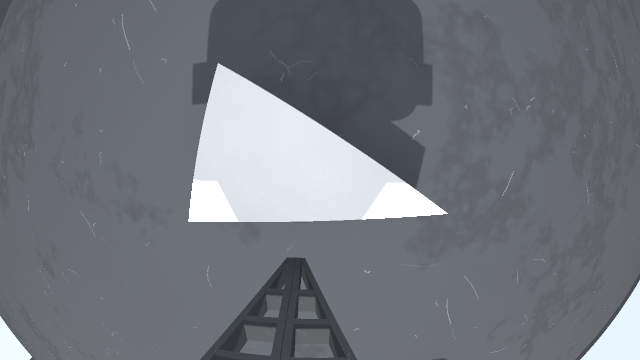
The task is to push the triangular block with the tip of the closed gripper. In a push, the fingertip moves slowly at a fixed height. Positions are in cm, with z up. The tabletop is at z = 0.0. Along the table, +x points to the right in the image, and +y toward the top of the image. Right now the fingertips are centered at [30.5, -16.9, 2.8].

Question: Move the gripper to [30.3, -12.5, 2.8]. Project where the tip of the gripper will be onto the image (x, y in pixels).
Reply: [288, 177]

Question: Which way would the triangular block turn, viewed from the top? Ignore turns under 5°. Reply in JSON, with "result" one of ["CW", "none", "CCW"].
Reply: {"result": "none"}
